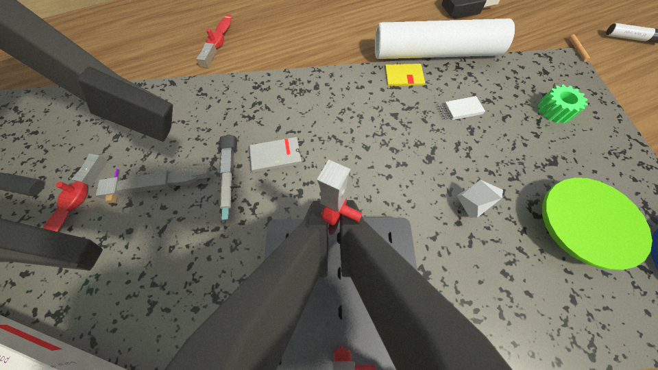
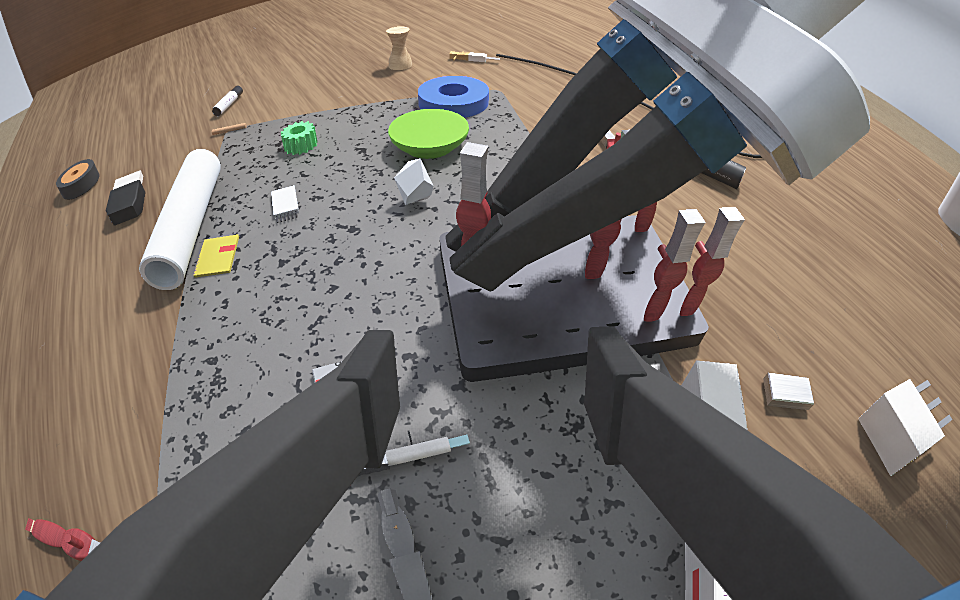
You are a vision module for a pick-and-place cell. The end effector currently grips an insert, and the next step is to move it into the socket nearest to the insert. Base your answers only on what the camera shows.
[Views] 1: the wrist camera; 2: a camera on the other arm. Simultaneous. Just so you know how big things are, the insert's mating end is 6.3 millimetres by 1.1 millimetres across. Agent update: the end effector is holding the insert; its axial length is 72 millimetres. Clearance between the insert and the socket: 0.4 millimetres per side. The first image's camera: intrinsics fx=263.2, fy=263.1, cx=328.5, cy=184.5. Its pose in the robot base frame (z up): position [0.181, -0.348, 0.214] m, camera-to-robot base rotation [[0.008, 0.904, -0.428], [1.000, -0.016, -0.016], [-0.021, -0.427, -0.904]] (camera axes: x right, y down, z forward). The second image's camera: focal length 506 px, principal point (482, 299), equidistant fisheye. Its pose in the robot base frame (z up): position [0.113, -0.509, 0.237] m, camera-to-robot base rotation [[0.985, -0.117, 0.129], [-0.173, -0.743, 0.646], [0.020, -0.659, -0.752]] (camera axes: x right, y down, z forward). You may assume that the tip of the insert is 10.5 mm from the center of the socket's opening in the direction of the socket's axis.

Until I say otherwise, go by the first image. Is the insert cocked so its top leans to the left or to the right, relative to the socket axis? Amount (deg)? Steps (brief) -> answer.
Tip at (334, 231)
50 mm back along its center line: (334, 198)
If it were straight, that would be at (334, 198)
The difference has a component of 0.0 px to the left
At about 2.43 px/mm, that's 0.0 / 2.43 = 0.0 mm
Its top leans asin(0.0 / 50) = 0° that way
Answer: 0°

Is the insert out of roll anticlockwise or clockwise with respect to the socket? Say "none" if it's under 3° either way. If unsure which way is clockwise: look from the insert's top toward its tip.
Clockwise

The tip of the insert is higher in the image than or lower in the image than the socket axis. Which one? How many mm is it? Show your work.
Tip at (334, 231), socket at (338, 238)
Gap along the axis ≈ 10.5 mm
Pushed straight in, it lands at (334, 235)
Its miss has a component of 2.2 px toward the top of the picture
Scale that way ≈ 1.6 px/mm
Offset = 2.2 / 1.6 = 1.4 mm
Answer: Higher, 1.4 mm
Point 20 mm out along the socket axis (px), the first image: (338, 229)
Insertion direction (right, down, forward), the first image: [0.02, 0.43, 0.90]
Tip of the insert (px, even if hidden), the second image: (472, 279)
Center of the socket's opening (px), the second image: (474, 290)
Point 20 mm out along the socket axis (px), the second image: (475, 261)
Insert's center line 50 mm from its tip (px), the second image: (473, 194)
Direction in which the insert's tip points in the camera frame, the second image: [-0.02, 0.66, 0.75]
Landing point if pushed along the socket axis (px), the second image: (472, 294)

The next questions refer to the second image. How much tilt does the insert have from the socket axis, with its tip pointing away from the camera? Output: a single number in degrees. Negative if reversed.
0
